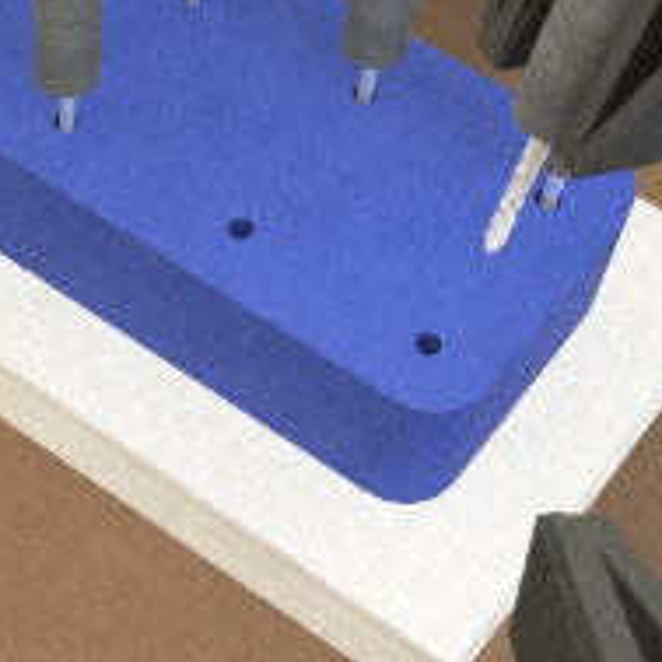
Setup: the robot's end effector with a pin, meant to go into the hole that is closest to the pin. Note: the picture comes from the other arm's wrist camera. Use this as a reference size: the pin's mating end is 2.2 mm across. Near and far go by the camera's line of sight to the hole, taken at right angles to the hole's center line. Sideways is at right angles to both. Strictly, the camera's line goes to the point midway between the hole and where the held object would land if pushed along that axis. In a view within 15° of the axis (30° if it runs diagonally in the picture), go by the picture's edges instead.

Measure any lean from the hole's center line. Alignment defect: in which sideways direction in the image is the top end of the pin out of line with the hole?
Right

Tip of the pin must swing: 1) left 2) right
2

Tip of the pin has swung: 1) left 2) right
1

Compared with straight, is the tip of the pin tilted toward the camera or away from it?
The tip is tilted 4° away from the camera.

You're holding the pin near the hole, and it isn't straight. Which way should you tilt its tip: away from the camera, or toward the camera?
toward

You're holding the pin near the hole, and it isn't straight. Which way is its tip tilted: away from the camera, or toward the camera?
away

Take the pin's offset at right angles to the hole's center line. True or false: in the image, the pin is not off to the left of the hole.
True

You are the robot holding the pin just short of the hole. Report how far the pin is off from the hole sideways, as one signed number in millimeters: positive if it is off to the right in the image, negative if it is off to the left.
+3.4 mm

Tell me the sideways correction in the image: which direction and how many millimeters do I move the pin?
Left, 3.4 mm

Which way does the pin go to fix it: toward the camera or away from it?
Away from the camera, 6.5 mm.
